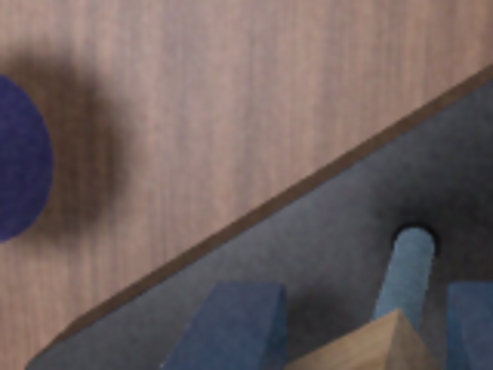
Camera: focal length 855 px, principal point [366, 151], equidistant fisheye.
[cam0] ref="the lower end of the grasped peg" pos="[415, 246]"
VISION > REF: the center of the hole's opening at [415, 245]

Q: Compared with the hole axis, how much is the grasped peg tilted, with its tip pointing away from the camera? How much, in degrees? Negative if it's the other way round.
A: -5
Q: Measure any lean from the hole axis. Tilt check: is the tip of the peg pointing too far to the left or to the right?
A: right
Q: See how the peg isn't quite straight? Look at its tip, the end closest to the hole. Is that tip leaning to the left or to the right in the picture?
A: Right
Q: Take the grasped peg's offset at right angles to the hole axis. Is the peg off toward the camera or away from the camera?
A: toward the camera
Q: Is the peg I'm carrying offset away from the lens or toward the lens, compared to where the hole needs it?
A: It's offset toward the lens.
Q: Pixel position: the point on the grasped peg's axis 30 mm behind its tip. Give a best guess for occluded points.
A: [389, 344]
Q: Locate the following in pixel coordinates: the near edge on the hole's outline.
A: [418, 222]
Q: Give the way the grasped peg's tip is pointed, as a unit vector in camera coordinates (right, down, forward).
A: [0.14, -0.26, 0.95]
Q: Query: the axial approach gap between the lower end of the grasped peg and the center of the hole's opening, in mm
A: 6 mm
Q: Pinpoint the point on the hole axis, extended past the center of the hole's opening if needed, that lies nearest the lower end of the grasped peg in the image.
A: [414, 257]
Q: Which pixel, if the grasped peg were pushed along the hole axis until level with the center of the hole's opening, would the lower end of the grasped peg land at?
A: [416, 234]
